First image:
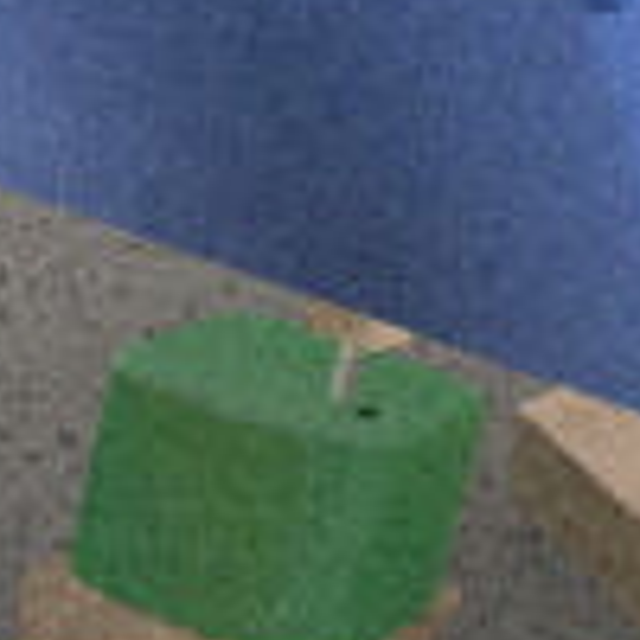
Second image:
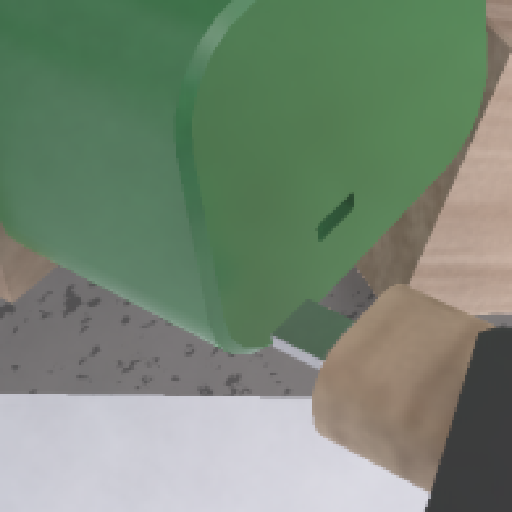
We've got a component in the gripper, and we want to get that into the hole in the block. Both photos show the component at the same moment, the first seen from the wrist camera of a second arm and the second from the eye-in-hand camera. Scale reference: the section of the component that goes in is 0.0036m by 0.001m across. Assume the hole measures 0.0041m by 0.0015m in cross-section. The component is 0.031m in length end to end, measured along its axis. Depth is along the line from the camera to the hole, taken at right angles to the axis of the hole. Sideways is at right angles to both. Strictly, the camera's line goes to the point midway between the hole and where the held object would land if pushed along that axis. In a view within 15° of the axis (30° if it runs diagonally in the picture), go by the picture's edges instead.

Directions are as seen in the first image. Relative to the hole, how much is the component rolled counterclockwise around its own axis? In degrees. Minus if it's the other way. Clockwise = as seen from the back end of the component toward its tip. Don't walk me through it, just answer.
-2
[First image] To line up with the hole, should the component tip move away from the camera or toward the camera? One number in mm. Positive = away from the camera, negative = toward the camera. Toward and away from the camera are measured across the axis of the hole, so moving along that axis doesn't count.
8.3
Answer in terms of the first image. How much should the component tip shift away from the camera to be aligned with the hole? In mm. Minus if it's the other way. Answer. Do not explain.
8.3
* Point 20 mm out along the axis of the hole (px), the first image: (424, 189)
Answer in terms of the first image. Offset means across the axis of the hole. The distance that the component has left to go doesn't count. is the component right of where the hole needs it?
no
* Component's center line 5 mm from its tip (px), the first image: (356, 342)
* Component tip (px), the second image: (290, 321)
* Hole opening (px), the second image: (336, 216)
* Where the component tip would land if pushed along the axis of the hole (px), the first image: (333, 432)
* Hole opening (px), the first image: (366, 412)
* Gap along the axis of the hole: 3.0 mm
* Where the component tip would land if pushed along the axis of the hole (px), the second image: (254, 304)
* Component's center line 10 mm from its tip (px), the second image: (418, 385)
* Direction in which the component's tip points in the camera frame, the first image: [-0.22, 0.91, 0.35]
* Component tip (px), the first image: (341, 399)
